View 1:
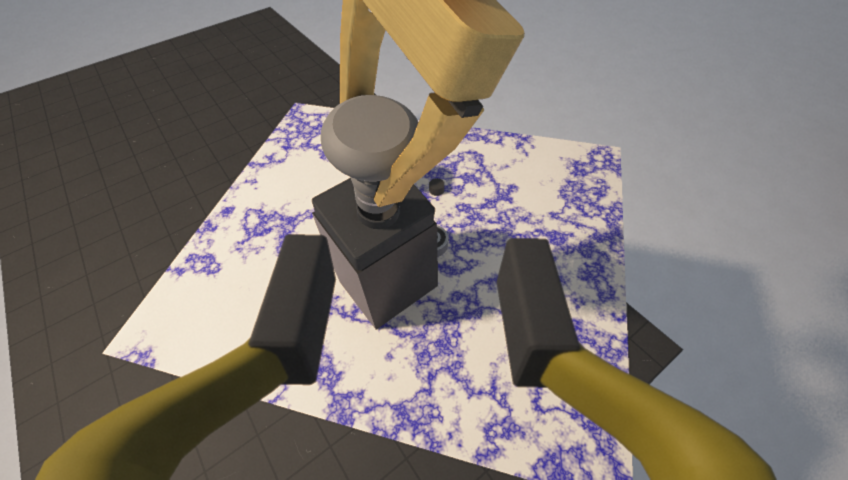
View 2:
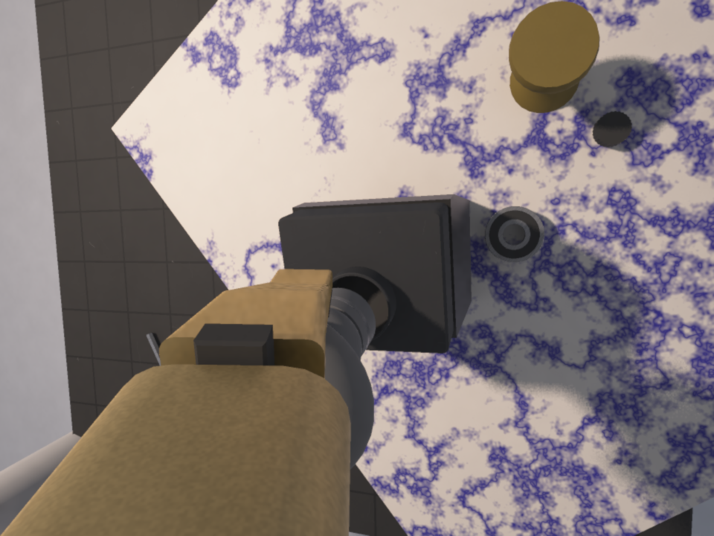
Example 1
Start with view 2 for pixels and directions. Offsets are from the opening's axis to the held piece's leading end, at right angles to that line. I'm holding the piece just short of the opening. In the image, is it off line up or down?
down

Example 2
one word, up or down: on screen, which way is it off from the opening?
down

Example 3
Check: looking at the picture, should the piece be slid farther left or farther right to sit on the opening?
Farther right

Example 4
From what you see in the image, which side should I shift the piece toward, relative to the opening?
The right

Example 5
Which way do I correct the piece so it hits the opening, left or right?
right
